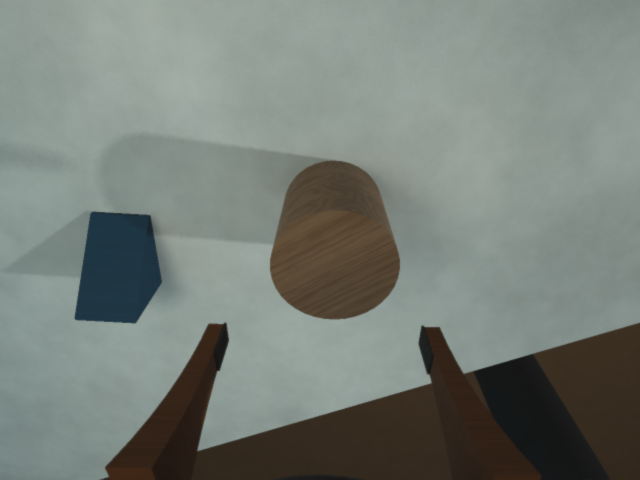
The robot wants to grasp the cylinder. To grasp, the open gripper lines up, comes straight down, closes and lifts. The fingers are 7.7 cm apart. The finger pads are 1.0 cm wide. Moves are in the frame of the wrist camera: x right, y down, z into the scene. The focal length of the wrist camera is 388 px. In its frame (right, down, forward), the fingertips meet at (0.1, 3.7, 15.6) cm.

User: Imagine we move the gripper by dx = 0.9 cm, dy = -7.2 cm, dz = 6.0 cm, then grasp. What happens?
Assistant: It slips out as the fingers close.
